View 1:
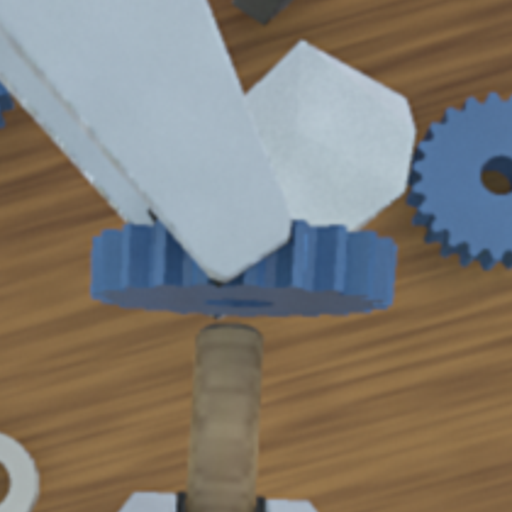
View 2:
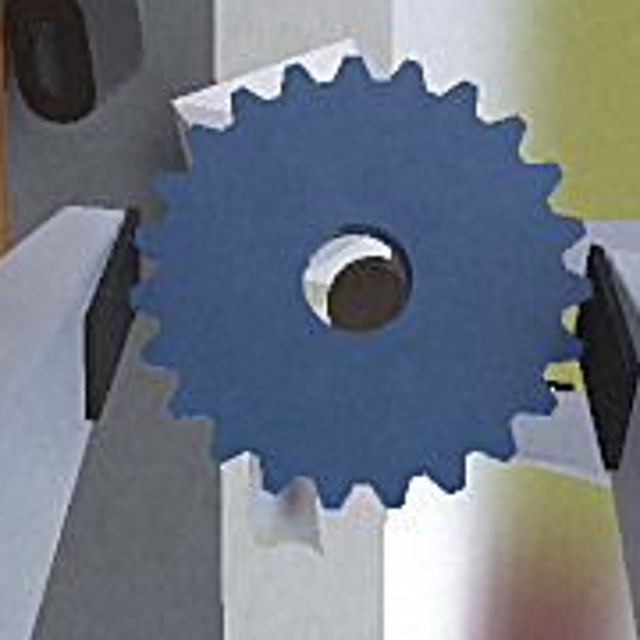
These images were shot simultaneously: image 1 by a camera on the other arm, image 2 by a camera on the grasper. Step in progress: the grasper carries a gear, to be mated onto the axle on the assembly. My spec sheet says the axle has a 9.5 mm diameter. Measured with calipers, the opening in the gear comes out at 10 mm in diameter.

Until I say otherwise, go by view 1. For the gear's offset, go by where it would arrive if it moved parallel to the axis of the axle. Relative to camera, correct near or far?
Near

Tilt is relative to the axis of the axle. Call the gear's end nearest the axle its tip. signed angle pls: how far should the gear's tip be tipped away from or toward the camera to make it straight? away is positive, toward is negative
-11°

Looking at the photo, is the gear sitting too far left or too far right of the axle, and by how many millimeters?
Too far right, 0.9 mm
